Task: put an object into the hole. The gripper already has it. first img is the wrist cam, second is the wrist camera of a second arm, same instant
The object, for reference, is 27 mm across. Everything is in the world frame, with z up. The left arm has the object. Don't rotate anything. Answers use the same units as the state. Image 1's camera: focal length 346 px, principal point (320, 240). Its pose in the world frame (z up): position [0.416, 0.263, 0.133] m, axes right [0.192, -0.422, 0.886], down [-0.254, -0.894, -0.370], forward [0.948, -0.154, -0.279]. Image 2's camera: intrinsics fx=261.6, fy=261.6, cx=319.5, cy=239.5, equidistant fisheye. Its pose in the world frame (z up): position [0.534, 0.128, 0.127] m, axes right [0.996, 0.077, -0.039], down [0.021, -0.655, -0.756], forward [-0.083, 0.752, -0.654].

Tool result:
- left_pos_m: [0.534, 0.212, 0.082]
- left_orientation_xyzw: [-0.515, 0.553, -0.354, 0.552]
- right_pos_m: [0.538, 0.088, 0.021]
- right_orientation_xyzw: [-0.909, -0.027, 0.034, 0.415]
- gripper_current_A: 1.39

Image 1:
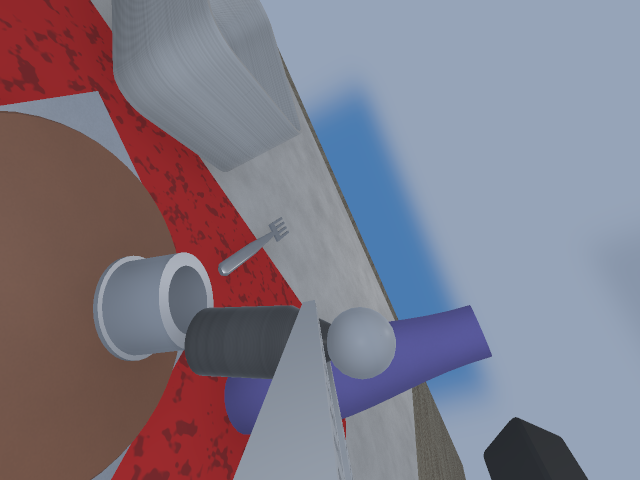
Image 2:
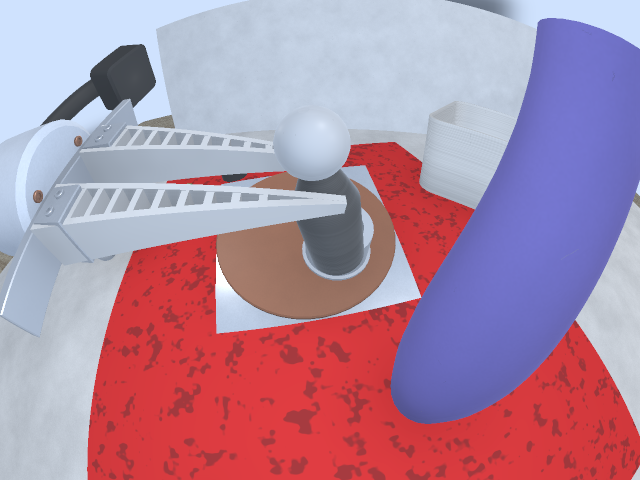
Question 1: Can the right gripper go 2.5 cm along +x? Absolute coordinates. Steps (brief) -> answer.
Now at [0.538, 0.088, 0.021]
Move by [0.025, 0.000, 0.000]
x: 0.538 + 0.025 = 0.563
y: 0.088 + 0.000 = 0.088
z: 0.021 + 0.000 = 0.021
Final answer: [0.563, 0.088, 0.021]
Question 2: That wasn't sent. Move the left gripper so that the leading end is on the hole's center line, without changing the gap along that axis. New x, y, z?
[0.535, 0.230, 0.087]
